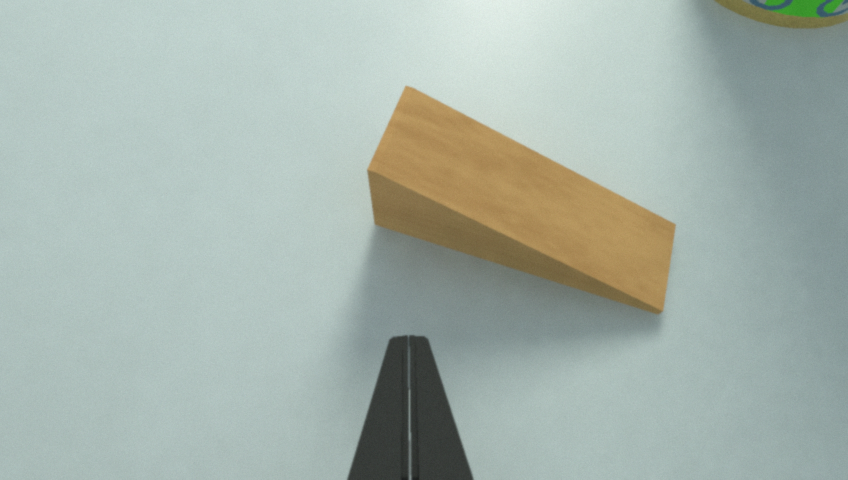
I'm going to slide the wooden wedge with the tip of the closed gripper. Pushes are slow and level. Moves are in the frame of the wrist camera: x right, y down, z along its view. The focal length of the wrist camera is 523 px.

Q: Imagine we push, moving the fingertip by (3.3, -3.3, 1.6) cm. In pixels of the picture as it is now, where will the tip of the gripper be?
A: (540, 202)

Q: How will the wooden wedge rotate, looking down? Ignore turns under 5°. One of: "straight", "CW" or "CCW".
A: CCW

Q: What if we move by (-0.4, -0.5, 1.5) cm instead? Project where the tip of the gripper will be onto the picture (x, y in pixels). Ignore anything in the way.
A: (392, 309)

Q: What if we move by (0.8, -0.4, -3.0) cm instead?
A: (450, 355)
